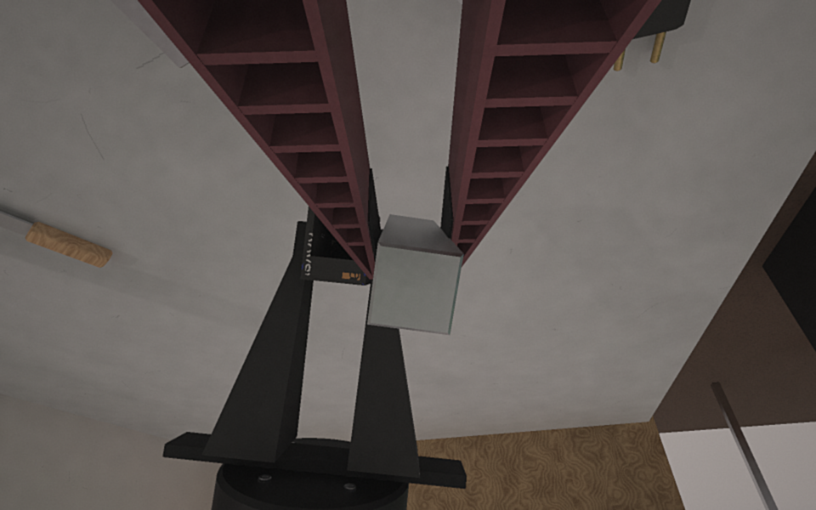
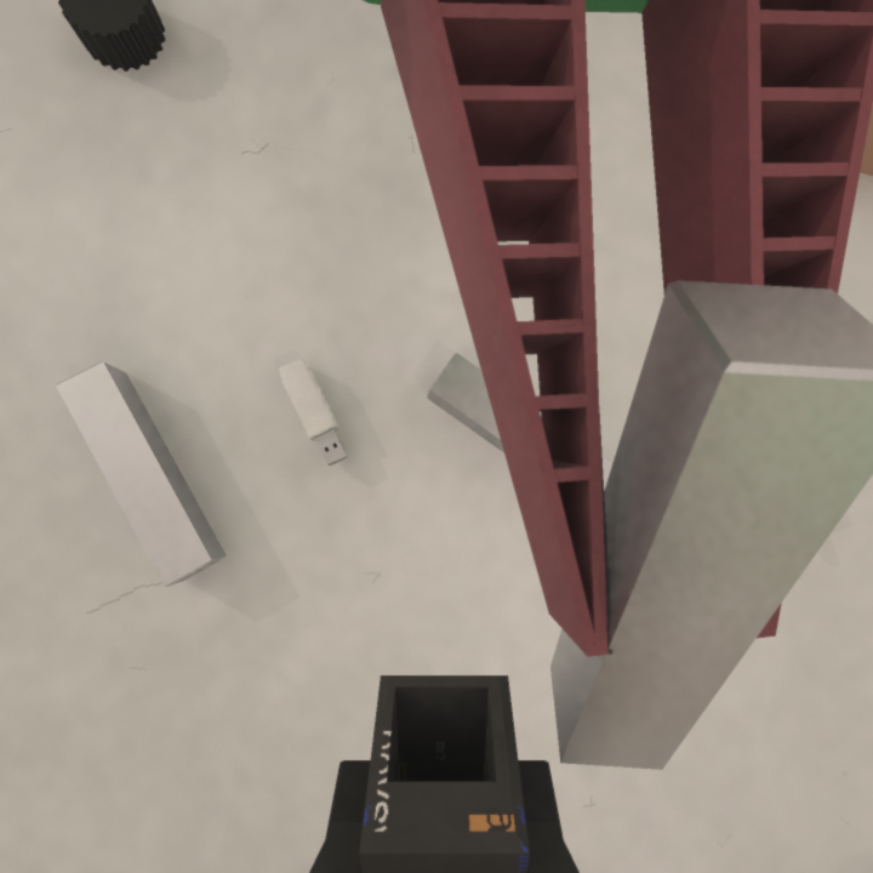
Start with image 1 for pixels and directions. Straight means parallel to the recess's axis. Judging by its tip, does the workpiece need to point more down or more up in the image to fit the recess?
down
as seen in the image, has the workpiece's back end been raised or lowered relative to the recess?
it's been lowered.
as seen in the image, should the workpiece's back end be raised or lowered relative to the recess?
it should be raised.
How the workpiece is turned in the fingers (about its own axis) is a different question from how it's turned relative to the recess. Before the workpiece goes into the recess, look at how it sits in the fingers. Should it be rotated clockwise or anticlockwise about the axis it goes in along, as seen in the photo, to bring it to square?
It should be rotated anticlockwise.
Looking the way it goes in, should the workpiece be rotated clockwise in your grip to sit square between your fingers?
No
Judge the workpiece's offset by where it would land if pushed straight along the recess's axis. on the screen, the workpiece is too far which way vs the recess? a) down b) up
a
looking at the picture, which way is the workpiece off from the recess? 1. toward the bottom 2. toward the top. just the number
1
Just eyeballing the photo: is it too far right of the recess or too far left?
It's too far right.
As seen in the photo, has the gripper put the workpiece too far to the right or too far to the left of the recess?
It has put it too far to the right.
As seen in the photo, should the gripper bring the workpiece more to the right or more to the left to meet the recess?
It should bring it more to the left.
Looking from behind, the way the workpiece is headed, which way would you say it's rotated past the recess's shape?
Clockwise.
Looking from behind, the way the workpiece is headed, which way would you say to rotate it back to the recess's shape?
Counterclockwise.
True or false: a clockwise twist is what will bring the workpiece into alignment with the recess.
False
